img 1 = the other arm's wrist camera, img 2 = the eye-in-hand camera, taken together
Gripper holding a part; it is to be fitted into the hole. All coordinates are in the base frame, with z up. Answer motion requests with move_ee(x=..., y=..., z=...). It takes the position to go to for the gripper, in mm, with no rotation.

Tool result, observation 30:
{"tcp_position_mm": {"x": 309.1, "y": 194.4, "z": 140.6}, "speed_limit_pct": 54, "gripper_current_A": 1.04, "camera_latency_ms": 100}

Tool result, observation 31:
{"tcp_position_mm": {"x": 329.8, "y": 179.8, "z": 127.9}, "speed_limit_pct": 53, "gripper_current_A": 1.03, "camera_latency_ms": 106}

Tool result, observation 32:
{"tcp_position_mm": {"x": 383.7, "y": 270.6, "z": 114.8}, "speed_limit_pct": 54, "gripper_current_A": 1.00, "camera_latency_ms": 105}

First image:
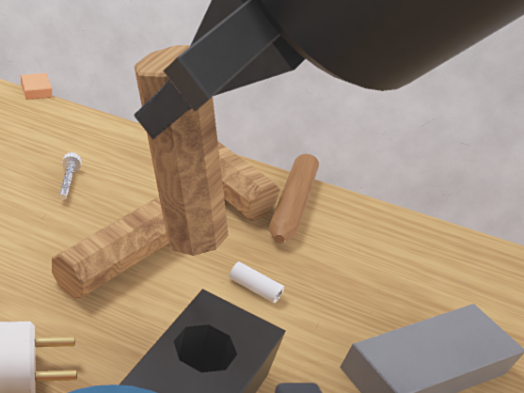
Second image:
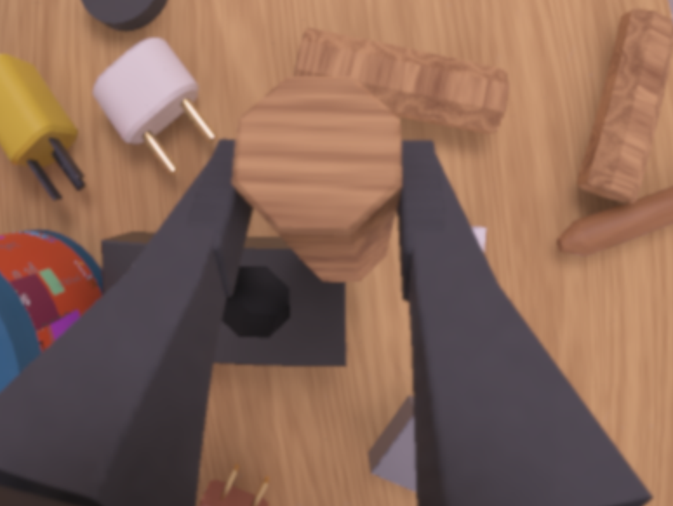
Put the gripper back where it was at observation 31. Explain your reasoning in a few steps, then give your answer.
Now at {"x": 383.7, "y": 270.6, "z": 114.8}
Move by {"x": -53.9, "y": -90.8, "z": 13.1}
x: 383.7 - 53.9 = 329.8
y: 270.6 - 90.8 = 179.8
z: 114.8 + 13.1 = 127.9
=> move_ee(x=329.8, y=179.8, z=127.9)
